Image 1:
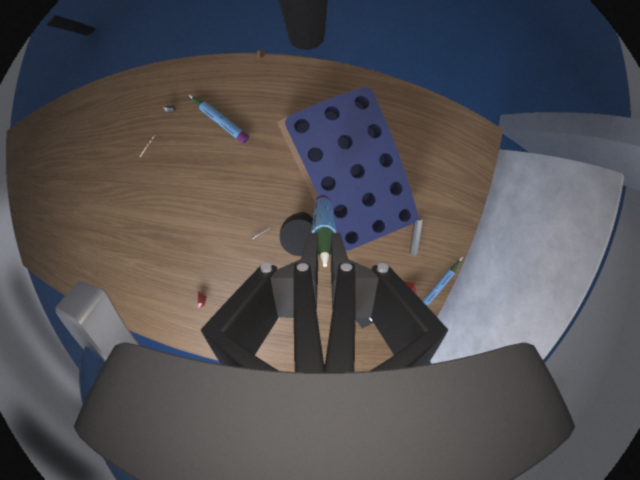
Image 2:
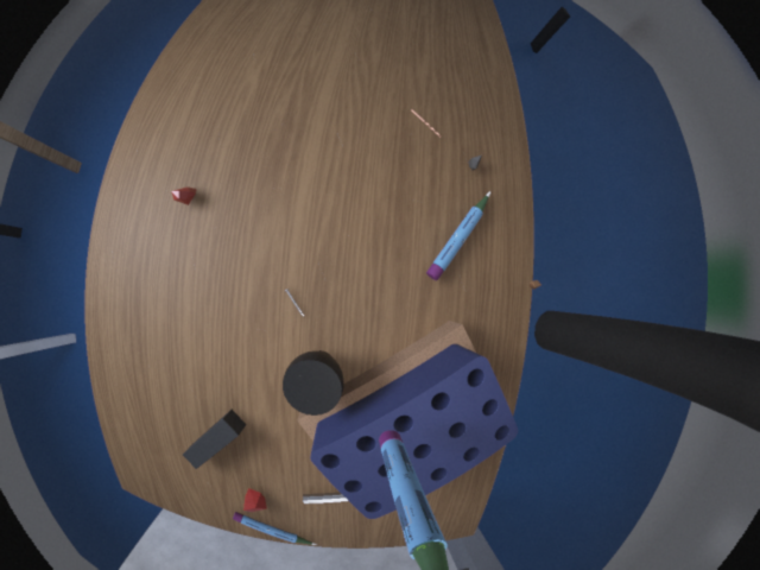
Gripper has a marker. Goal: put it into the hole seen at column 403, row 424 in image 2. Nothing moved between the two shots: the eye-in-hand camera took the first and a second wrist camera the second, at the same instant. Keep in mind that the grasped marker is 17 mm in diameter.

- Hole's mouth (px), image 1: [328, 183]
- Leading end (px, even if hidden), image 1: [322, 202]
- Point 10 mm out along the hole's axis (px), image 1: [328, 184]
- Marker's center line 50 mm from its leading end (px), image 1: [323, 213]
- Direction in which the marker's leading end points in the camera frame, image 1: [-0.01, -0.39, 0.92]
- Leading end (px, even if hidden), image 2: [389, 438]
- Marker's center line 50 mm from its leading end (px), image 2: [402, 477]
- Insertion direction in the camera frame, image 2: [-0.14, -0.02, 0.99]
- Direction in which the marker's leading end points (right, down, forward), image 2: [-0.14, 0.00, 0.99]
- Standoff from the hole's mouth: 33.2 mm
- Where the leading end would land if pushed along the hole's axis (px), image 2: [384, 419]
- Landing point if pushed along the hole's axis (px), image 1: [322, 196]
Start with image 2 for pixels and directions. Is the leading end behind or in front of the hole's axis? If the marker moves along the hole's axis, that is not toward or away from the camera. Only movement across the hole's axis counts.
In front
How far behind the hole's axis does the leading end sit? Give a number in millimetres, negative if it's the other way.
-11.1
